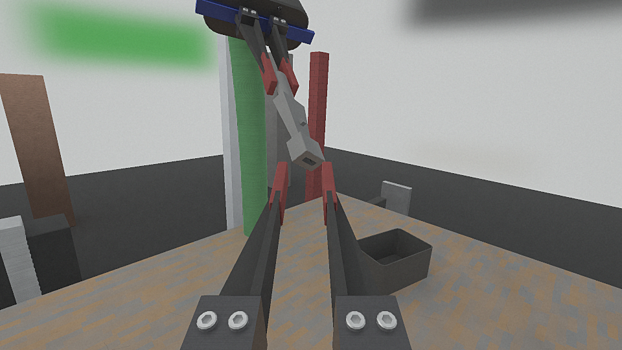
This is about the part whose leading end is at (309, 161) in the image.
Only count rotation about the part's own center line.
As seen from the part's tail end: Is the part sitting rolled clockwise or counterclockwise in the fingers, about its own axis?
counterclockwise
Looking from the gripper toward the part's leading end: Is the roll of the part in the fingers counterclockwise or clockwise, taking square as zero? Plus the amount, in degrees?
27° counterclockwise
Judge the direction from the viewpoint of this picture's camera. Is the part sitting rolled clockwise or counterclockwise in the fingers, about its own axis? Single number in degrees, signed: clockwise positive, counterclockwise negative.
27
